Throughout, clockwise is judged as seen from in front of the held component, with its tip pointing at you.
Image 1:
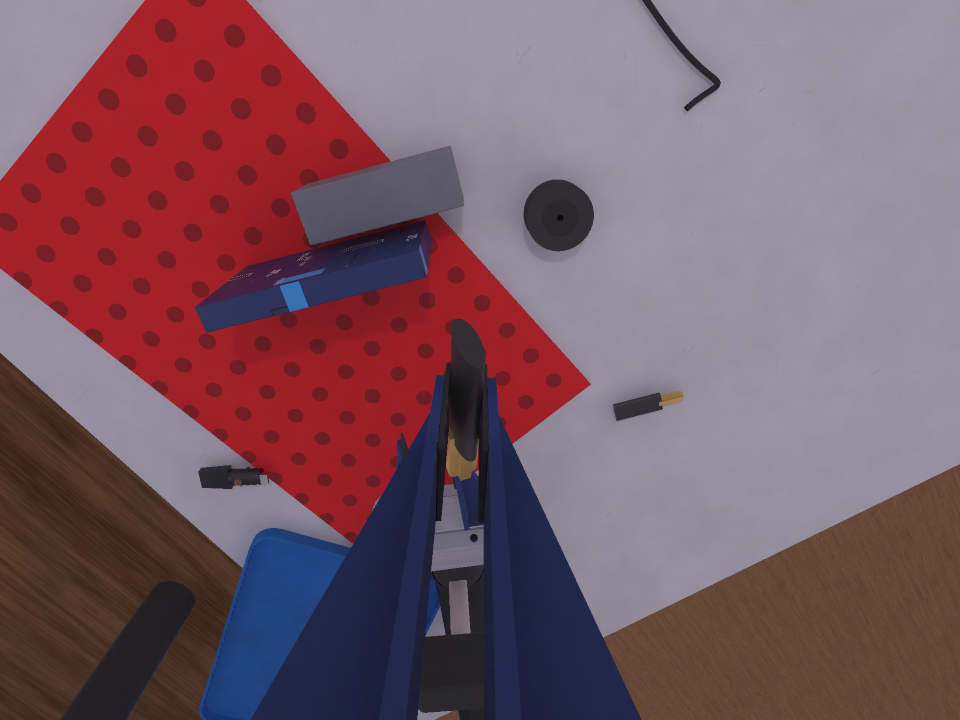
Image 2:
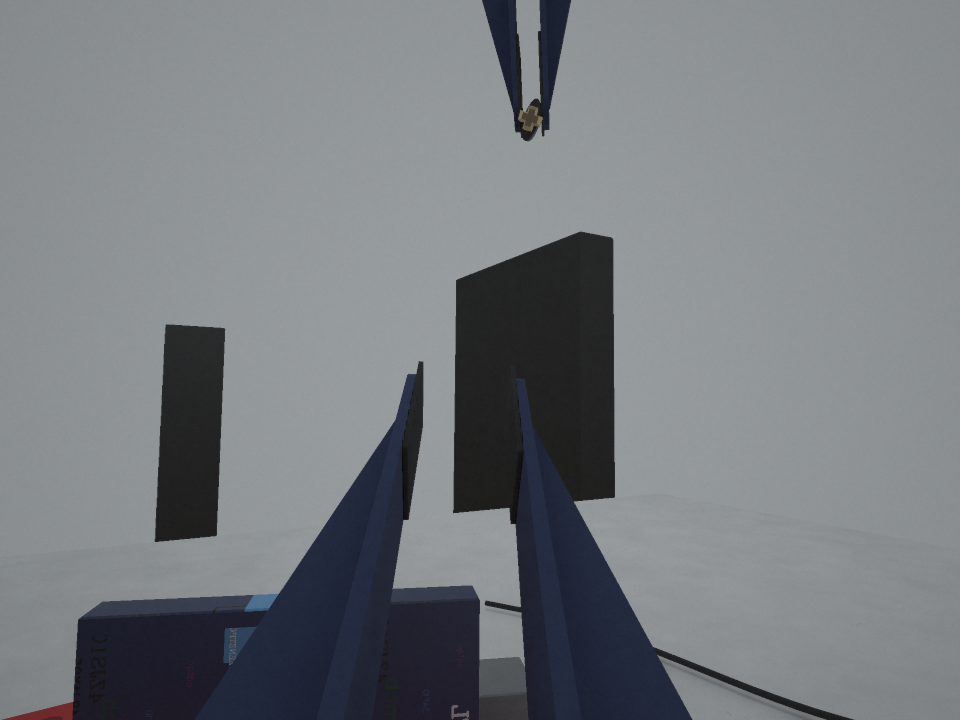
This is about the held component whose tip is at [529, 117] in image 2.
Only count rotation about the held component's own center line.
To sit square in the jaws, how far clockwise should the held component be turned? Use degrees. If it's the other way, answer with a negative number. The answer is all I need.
-21
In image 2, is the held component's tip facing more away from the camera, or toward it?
Toward
